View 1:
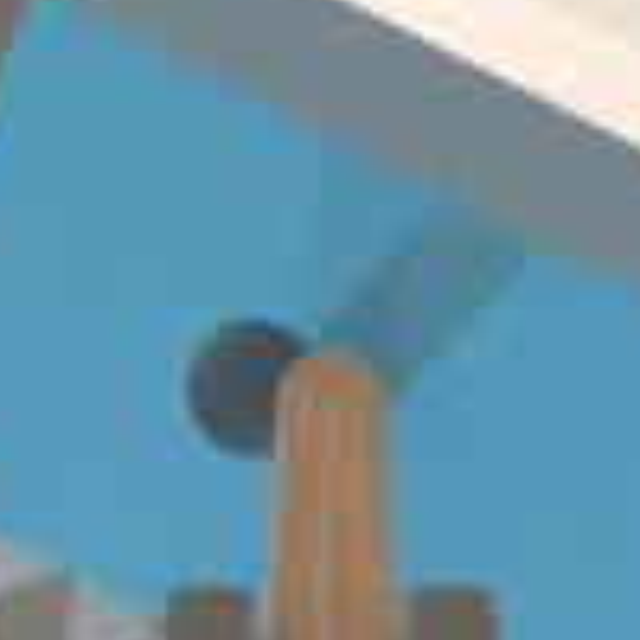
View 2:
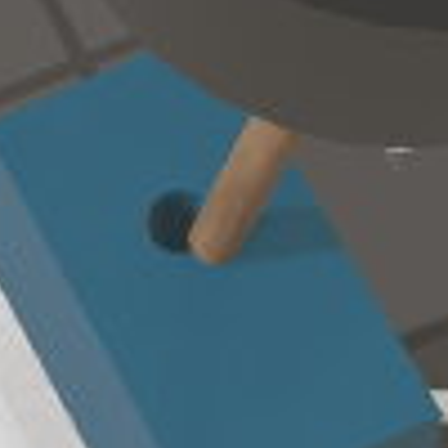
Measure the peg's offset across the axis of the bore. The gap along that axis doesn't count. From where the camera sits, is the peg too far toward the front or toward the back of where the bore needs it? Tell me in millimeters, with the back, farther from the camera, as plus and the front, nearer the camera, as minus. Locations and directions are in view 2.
-3 mm
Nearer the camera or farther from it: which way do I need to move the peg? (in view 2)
Farther from it.
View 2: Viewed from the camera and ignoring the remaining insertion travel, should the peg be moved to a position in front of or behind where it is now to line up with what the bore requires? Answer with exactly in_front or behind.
behind
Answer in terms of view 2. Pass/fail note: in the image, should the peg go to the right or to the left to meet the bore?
To the left
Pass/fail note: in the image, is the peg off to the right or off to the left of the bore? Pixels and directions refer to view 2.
Off to the right
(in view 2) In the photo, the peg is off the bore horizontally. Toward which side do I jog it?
The left side
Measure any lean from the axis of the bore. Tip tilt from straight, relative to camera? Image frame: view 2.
6° away from the camera.
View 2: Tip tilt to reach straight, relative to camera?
6° toward the camera.
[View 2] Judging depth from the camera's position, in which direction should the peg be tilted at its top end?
Away from the camera's position
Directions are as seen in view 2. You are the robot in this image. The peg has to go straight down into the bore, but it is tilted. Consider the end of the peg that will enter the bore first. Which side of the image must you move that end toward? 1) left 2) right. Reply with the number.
2
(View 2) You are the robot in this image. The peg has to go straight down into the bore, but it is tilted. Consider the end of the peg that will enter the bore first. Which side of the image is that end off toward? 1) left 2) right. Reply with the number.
1
